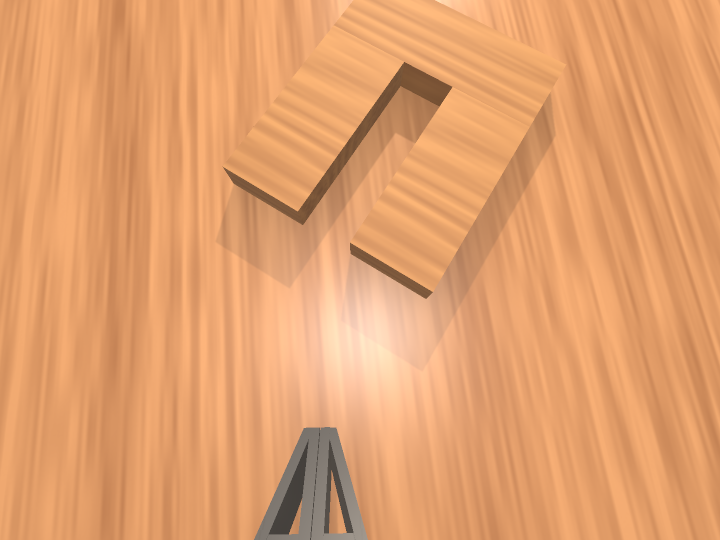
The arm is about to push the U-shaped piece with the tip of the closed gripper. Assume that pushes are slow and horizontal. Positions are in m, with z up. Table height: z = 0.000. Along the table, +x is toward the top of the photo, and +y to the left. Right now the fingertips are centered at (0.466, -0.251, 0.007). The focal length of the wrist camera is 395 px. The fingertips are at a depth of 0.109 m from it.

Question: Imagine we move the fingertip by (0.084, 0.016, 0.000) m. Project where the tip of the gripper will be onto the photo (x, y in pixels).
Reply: (278, 167)

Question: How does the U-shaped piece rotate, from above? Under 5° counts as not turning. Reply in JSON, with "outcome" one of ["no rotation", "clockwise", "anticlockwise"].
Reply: {"outcome": "clockwise"}
